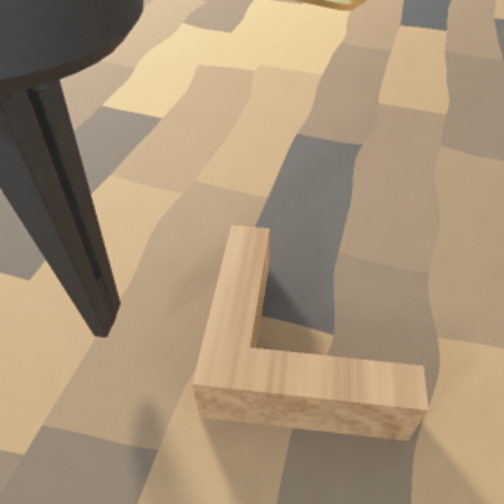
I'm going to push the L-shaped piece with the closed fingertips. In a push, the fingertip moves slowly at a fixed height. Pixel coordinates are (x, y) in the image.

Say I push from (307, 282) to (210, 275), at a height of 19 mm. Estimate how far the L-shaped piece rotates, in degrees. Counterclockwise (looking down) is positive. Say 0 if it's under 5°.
24
